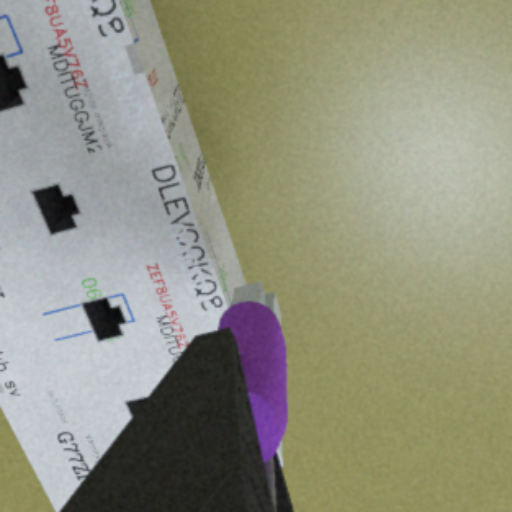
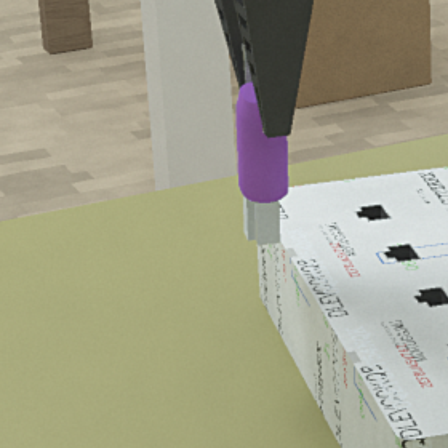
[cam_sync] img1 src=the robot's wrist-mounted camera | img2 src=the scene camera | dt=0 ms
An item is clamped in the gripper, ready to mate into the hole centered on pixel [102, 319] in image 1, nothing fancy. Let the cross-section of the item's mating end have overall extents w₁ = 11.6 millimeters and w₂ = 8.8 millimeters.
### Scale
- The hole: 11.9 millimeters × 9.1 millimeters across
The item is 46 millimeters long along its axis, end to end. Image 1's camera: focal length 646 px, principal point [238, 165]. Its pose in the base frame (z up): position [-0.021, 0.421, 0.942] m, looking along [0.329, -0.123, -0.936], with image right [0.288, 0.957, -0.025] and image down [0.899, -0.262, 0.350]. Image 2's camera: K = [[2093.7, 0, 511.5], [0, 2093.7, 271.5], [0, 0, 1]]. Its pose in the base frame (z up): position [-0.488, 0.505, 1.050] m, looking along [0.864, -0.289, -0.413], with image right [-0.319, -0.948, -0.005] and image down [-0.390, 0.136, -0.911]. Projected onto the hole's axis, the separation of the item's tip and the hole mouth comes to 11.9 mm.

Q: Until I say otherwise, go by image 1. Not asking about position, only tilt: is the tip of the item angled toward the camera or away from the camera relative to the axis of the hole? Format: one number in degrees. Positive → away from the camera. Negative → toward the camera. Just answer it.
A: 6
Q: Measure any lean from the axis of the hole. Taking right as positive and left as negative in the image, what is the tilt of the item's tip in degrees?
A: 3°
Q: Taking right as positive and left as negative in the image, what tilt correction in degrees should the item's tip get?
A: -3°
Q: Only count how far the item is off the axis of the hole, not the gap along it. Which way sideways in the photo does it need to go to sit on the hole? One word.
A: left
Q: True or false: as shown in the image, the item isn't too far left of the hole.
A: True
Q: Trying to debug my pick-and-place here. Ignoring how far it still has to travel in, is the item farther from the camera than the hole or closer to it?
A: Closer
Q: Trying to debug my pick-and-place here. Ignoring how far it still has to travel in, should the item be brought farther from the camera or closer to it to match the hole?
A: Farther
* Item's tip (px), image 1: [254, 306]
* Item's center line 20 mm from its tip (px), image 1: [251, 350]
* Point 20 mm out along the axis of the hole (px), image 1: [83, 368]
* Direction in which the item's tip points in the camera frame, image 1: [0.06, -0.24, 0.97]
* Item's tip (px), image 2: [264, 234]
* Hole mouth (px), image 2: [403, 253]
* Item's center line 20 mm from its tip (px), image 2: [263, 173]
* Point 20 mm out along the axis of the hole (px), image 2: [402, 190]
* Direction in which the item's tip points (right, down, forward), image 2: [-0.04, 0.86, 0.52]
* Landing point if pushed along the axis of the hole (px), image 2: [267, 272]
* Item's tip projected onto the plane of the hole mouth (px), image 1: [254, 280]
